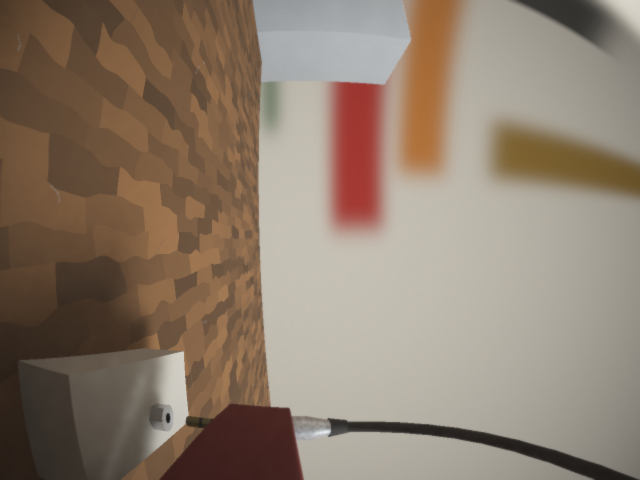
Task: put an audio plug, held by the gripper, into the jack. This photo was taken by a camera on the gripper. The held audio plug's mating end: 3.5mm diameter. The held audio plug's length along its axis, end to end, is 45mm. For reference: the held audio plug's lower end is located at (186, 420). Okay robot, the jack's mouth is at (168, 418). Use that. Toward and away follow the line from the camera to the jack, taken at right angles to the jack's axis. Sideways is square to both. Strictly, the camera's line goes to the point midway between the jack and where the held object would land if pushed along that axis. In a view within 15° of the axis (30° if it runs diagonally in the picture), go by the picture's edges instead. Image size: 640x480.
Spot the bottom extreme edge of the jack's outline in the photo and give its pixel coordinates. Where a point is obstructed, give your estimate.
(167, 423)

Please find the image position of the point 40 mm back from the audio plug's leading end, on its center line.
(314, 428)

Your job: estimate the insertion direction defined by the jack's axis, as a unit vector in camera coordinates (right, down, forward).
[-1.00, 0.03, -0.09]

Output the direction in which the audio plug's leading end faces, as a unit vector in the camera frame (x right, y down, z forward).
[-0.97, -0.11, -0.21]

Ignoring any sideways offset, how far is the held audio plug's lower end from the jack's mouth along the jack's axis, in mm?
10 mm

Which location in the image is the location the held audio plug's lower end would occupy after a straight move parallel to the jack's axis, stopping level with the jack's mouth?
(156, 416)

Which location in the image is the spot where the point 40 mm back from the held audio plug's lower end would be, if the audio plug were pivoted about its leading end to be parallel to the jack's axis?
(317, 423)

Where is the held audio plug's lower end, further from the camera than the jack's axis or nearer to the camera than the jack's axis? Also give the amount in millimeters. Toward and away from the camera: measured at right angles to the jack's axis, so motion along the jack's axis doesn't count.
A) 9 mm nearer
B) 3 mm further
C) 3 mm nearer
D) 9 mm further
A

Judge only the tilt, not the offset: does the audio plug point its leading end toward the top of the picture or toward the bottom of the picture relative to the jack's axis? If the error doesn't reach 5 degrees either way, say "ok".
ok

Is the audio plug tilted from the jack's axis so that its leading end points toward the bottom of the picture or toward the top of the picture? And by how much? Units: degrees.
up, 2 degrees

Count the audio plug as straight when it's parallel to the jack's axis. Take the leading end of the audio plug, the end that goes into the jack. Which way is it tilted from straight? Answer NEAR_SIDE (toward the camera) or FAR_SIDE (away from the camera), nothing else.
NEAR_SIDE
